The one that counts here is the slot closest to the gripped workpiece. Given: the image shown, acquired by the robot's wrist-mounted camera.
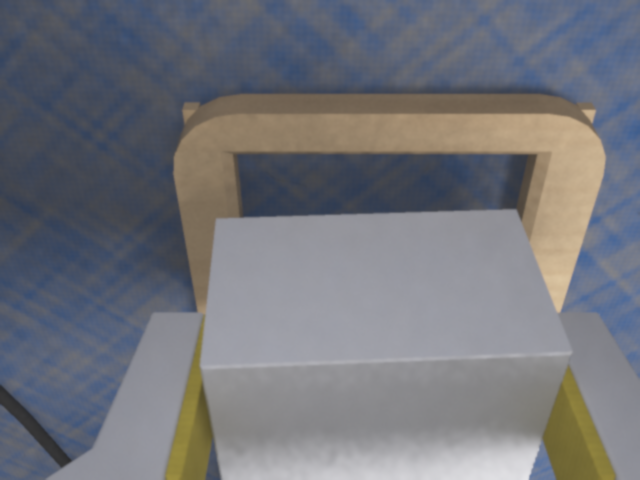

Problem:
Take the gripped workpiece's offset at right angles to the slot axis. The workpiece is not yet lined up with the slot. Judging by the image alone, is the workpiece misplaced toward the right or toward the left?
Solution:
Toward the left
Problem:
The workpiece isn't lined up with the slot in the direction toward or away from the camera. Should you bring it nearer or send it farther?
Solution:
Farther
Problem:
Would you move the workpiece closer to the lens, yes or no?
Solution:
No
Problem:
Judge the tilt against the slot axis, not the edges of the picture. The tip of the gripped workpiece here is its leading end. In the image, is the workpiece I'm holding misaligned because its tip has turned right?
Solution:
No
